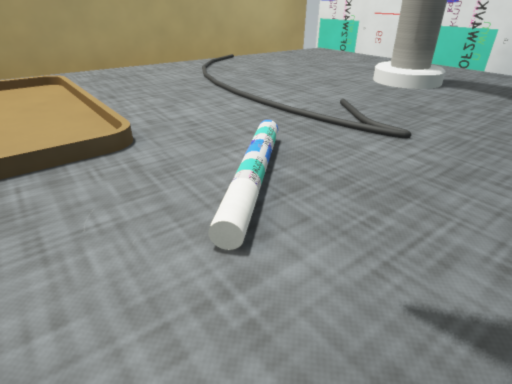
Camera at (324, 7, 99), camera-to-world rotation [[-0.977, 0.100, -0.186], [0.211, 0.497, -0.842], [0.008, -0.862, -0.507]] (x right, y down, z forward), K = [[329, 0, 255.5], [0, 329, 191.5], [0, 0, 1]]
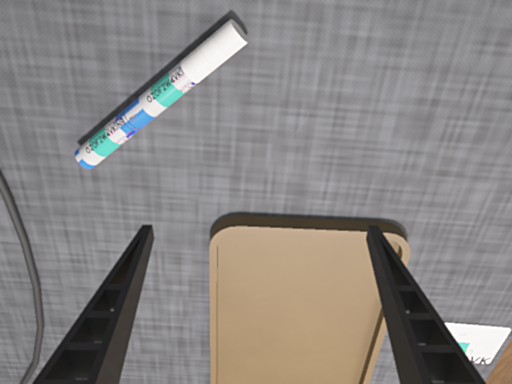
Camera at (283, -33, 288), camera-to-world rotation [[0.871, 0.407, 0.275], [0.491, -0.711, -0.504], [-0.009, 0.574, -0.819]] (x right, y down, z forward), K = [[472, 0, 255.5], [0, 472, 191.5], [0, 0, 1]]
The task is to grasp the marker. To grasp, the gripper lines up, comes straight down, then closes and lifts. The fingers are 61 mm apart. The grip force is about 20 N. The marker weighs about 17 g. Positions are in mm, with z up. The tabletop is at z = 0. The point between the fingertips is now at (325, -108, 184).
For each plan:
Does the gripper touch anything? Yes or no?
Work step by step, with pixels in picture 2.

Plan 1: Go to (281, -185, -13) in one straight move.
Path of the gripper's tip: (259, 231) to (149, 97)
Height above the table: 184 mm to -13 mm
After 202 mm, a finger hits the table at (198, 97).
Answer: Yes
